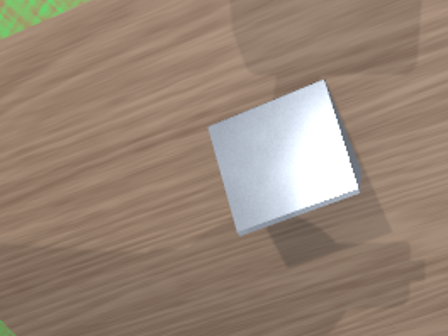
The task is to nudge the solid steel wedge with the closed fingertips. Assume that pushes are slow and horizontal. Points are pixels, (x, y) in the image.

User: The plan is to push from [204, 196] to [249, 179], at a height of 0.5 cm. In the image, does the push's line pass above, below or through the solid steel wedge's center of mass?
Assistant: Through it

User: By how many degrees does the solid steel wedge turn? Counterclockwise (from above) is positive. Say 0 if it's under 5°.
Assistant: 0
